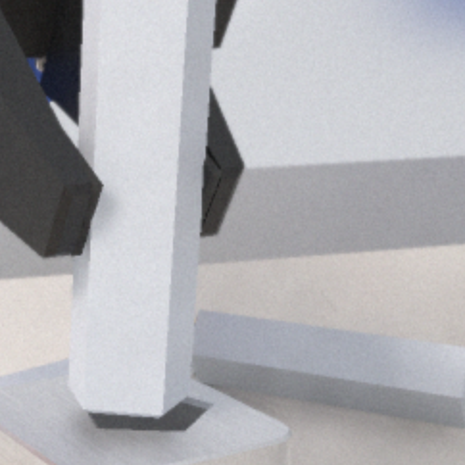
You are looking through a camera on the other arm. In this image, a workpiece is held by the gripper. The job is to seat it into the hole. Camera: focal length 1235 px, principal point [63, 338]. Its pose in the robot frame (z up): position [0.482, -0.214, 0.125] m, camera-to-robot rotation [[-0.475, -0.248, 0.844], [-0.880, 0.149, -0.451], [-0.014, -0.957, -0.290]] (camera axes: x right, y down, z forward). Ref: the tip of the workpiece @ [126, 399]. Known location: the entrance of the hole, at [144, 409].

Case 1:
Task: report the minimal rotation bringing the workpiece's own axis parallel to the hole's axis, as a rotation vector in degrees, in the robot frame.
[-3, 0, 0]

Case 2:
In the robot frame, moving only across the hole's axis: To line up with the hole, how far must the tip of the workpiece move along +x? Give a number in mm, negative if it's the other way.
-0.9

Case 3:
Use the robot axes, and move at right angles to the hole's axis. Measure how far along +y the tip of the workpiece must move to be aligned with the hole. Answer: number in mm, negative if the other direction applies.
-3.5

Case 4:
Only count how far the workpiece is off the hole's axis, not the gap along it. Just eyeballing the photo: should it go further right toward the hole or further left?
It should go further right.

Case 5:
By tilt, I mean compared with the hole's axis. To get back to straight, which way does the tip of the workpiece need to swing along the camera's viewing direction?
Away from the camera

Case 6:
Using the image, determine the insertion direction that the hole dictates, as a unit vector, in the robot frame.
[0.00, 0.00, -1.00]

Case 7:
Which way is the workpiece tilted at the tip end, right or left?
Left

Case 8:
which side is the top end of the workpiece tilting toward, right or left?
right

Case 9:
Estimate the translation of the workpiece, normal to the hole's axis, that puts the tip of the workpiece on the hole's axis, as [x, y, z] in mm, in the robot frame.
[-0.9, -3.5, 0.0]
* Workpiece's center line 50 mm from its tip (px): [140, 135]
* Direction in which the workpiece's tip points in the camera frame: [-0.04, 0.96, 0.26]
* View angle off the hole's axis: 70°
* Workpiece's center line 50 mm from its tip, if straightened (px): [127, 136]
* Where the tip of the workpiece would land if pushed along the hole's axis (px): [126, 411]
